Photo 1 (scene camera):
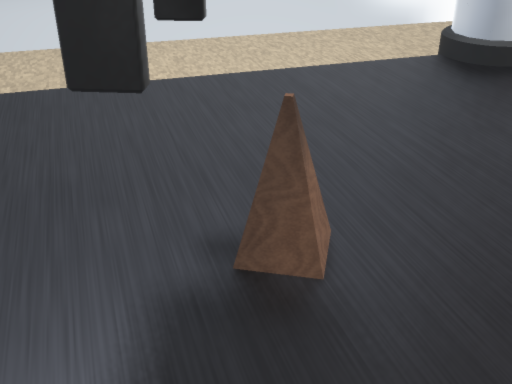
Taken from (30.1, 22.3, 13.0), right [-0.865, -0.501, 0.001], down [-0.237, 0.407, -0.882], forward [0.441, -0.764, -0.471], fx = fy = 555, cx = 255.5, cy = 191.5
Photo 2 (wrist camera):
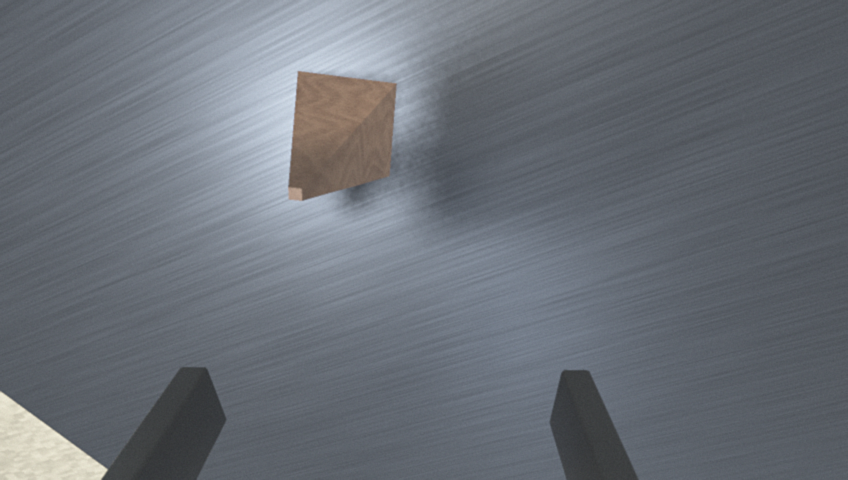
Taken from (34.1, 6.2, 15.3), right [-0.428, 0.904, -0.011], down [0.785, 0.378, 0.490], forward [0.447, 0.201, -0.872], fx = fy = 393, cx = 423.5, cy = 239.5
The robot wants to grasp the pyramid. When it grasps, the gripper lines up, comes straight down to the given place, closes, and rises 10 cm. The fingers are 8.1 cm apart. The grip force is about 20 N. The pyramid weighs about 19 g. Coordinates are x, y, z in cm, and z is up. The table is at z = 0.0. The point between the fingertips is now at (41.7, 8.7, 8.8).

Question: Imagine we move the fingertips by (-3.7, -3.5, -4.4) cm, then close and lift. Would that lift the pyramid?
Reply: Yes

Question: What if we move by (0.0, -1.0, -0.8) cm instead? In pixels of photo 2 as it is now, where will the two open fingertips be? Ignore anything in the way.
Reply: (195, 352) and (511, 355)

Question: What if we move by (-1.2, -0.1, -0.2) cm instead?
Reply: (230, 353) and (579, 356)

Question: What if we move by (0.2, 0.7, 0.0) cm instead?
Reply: (248, 405) and (574, 408)

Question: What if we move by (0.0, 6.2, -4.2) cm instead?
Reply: (442, 347) and (663, 349)

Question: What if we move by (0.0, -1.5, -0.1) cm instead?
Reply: (160, 369) and (500, 372)
